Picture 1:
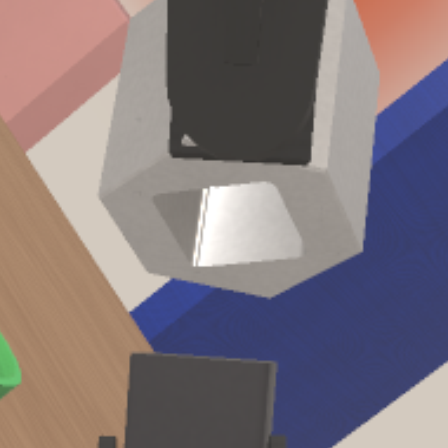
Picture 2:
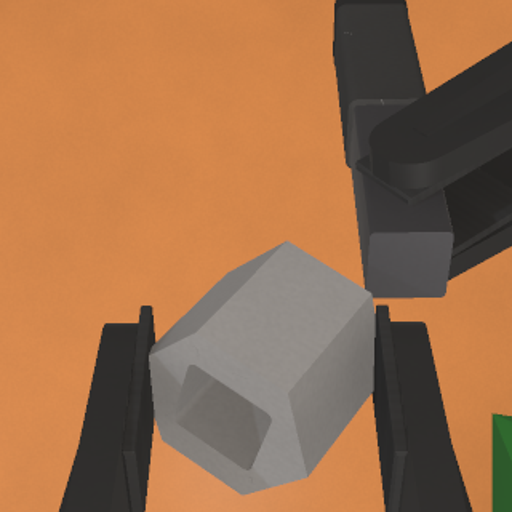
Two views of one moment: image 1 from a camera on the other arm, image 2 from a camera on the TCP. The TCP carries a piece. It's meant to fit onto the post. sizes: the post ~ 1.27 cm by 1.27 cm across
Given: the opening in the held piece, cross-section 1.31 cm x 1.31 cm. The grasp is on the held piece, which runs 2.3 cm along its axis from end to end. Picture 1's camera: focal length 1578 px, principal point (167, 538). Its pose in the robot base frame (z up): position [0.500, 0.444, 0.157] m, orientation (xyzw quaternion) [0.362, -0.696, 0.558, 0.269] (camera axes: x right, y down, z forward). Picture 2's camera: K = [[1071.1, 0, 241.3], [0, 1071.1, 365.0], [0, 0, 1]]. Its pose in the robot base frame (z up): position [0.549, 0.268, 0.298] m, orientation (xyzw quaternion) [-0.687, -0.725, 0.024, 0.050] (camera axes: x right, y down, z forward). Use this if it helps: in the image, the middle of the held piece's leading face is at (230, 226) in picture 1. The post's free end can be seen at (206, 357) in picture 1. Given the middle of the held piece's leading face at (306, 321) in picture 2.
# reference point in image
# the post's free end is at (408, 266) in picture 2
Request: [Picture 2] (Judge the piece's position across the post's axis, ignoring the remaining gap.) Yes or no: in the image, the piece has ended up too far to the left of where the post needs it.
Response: Yes
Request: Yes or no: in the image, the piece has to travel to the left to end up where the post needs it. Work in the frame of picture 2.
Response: No
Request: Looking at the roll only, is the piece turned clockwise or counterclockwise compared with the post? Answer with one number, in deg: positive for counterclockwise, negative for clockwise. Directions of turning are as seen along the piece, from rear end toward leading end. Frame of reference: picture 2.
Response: -16.7
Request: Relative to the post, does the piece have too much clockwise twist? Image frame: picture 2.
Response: Yes.
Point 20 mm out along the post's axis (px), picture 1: (222, 138)
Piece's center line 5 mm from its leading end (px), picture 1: (236, 186)
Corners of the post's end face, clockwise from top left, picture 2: (370, 232), (454, 232), (445, 297), (365, 298)
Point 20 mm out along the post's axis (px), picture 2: (423, 352)
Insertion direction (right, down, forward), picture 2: [0.01, -0.68, 0.74]
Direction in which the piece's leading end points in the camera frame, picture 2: [0.52, -0.58, 0.63]
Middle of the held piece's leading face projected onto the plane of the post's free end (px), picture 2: (303, 267)
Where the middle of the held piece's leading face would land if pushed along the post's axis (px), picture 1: (221, 356)
